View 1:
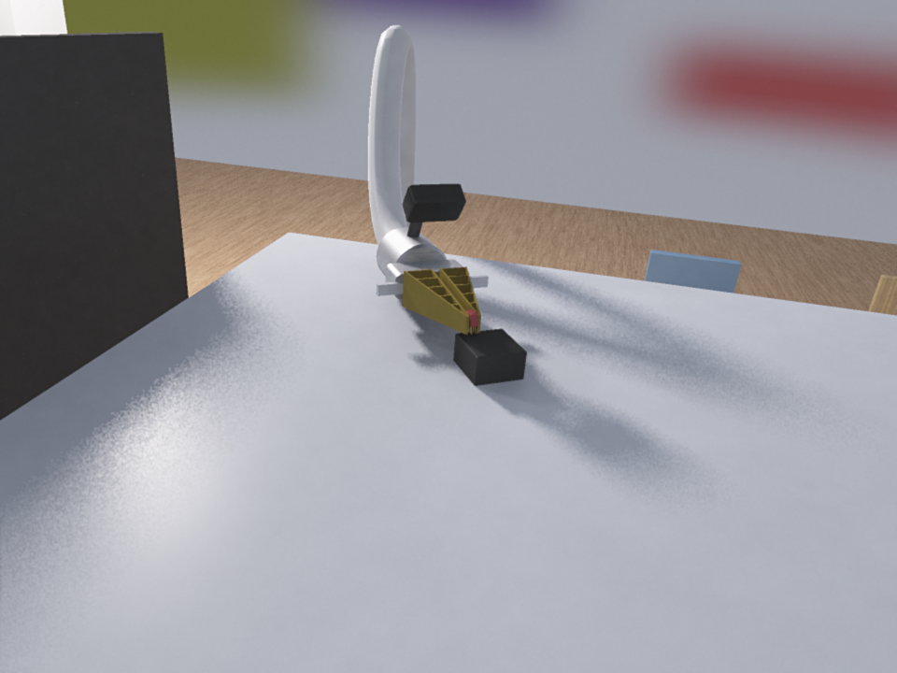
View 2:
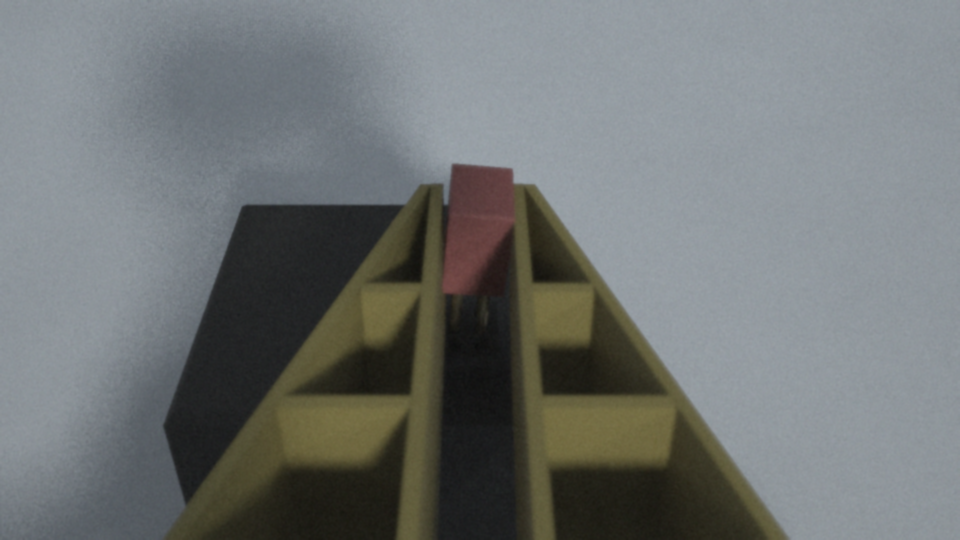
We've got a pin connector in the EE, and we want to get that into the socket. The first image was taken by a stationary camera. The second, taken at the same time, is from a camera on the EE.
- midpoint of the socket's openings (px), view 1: (471, 333)
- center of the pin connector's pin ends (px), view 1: (472, 332)
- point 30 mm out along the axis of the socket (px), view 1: (474, 304)
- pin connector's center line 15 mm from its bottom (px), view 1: (471, 317)
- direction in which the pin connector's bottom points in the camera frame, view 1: [0.04, 0.91, 0.42]
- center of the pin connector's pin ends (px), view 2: (467, 312)
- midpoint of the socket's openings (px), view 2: (467, 328)
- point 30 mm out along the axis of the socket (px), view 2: (465, 138)
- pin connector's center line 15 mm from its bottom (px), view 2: (478, 225)
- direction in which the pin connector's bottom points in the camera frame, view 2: [-0.10, 0.77, 0.63]
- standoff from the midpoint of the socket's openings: 2 mm
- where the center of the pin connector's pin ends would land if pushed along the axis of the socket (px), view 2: (467, 325)
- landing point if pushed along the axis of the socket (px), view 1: (471, 334)
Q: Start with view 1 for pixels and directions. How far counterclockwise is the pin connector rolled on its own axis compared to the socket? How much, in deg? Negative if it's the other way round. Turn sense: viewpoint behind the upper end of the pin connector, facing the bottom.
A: 0
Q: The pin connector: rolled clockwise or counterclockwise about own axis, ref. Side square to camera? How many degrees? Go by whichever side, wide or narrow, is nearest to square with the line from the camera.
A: Unclear from this view: somewhere between 15° counterclockwise and 68° counterclockwise. A closer look or another angle would help.
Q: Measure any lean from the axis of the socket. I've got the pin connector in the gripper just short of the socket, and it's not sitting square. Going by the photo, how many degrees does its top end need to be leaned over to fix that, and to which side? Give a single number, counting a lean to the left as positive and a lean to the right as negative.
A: -6°
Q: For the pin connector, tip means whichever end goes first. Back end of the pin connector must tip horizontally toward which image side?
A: Right
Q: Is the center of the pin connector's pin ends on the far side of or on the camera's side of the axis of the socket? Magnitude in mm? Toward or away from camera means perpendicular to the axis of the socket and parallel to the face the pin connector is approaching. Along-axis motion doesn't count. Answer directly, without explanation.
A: 1 mm to the camera's side
